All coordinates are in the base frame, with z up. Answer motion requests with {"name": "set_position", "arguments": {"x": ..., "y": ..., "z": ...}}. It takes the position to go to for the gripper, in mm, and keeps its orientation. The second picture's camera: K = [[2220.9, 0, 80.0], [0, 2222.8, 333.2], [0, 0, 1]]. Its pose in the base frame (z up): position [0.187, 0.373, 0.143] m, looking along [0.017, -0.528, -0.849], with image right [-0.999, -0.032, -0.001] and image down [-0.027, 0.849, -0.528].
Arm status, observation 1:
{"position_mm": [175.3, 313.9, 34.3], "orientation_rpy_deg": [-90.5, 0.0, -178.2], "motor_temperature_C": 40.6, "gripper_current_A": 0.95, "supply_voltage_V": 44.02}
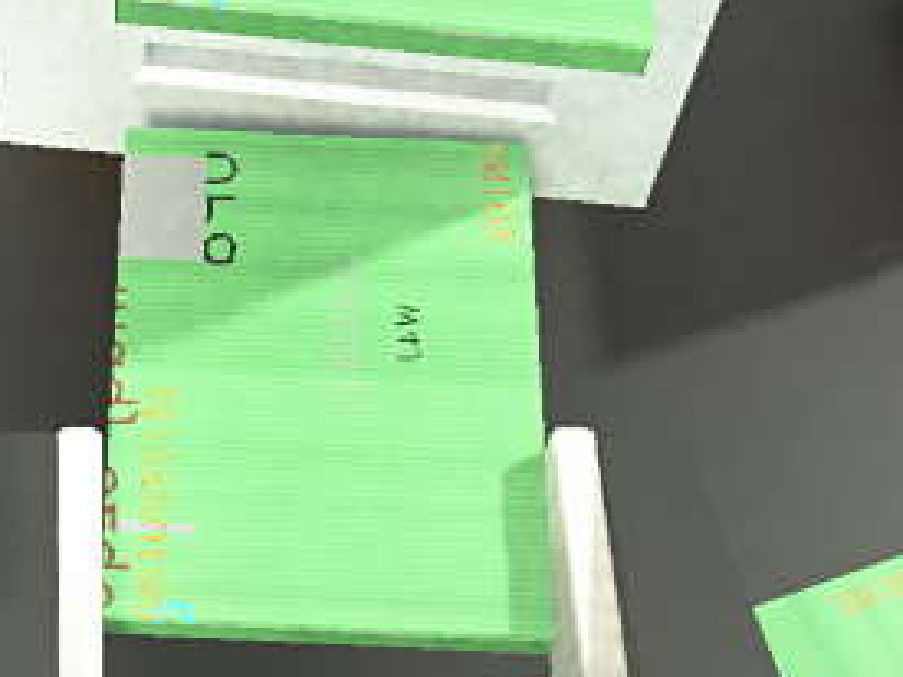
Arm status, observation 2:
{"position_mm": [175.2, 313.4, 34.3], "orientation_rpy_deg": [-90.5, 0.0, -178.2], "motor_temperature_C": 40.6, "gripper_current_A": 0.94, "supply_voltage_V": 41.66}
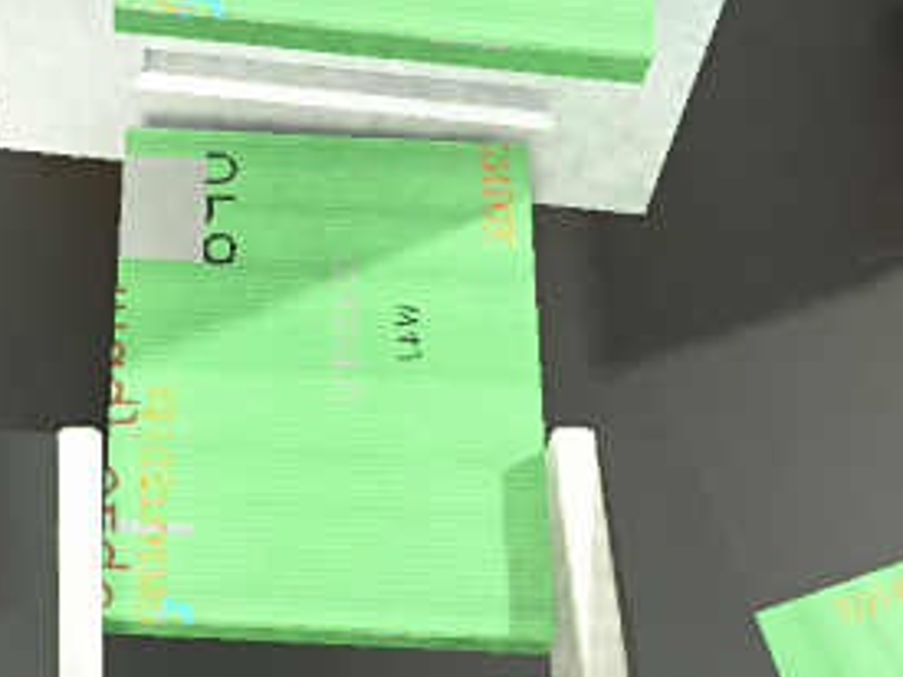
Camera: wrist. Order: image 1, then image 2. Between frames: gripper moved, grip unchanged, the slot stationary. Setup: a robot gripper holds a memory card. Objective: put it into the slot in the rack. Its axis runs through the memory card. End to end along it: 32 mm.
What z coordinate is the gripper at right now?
34.3
